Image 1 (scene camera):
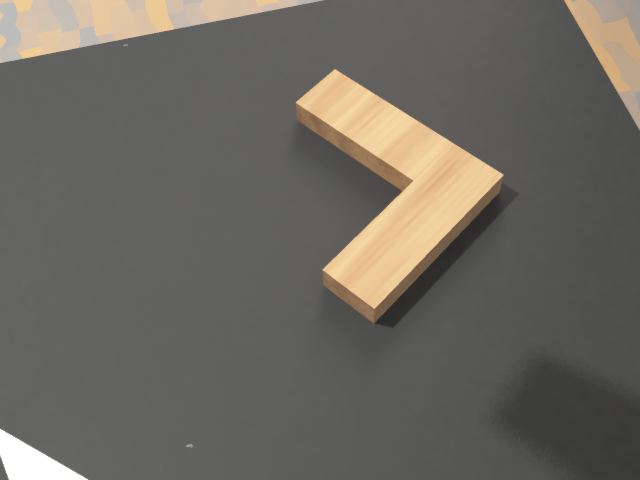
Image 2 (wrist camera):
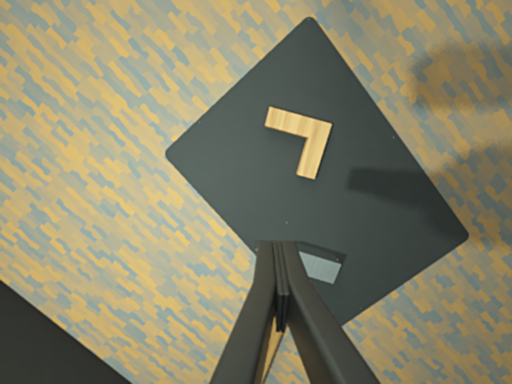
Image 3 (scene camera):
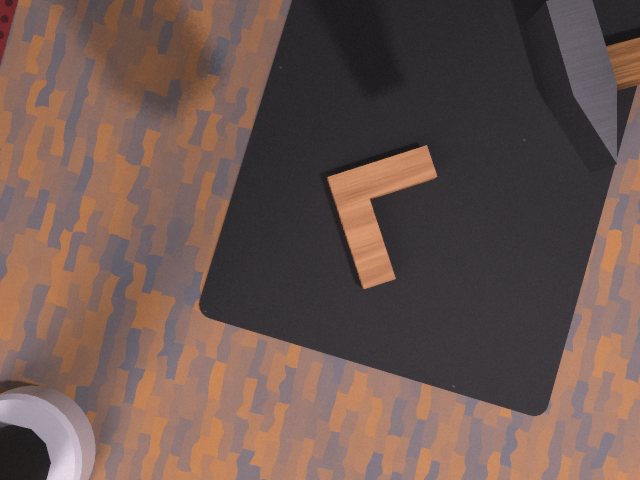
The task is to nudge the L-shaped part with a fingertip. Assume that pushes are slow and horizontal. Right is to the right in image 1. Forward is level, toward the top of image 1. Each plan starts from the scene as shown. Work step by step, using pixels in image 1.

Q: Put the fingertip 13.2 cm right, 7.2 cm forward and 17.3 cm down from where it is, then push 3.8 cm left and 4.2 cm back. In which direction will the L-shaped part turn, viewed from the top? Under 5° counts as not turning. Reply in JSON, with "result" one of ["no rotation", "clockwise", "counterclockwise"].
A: Center of mass: (395, 183)
Path: (534, 126) to (443, 220)
Looking along the push, its line passes 2.3 cm left of the center of mass.
Pushing on the left turns it clockwise.
Answer: {"result": "clockwise"}

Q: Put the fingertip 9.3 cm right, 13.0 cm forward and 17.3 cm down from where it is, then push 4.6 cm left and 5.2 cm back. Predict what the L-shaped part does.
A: Center of mass: (395, 183)
Path: (422, 24) to (311, 121)
Looking along the push, its line passes 4.4 cm right of the center of mass.
Pushing on the right turns it counterclockwise.
Answer: It slides, and turns counterclockwise by about 30° (seen from above).

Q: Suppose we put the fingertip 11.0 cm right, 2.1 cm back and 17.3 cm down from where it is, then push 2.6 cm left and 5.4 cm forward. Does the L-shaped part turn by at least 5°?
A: Center of mass: (395, 183)
Path: (505, 350) to (415, 214)
The line of the push goes through the center of mass.
That leaves almost no lever to turn it.
Answer: No

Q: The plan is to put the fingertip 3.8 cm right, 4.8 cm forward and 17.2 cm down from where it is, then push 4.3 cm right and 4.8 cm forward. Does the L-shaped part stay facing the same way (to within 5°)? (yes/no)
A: Center of mass: (395, 183)
Path: (287, 182) to (397, 83)
Looking along the push, its line passes 3.1 cm left of the center of mass.
Pushing on the left turns it clockwise.
Answer: no

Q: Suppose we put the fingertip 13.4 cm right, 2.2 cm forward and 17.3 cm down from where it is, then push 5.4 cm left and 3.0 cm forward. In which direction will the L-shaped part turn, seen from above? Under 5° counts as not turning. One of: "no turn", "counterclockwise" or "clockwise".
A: Center of mass: (395, 183)
Path: (560, 235) to (400, 171)
Looking along the push, its line passes 0.6 cm right of the center of mass.
Pushing on the right turns it counterclockwise.
Answer: counterclockwise

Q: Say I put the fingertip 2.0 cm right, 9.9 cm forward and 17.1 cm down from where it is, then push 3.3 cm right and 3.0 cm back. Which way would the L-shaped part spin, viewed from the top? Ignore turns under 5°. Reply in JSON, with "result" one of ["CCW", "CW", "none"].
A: Center of mass: (395, 183)
Path: (244, 80) to (328, 136)
The line of the push goes through the center of mass.
That leaves almost no lever to turn it.
Answer: {"result": "none"}

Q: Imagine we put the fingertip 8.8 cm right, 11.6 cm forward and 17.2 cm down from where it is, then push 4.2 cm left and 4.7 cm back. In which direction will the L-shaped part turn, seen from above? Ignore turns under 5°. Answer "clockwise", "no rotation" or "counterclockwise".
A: Center of mass: (395, 183)
Path: (413, 45) to (310, 136)
Looking along the push, its line passes 3.8 cm right of the center of mass.
Pushing on the right turns it counterclockwise.
Answer: counterclockwise
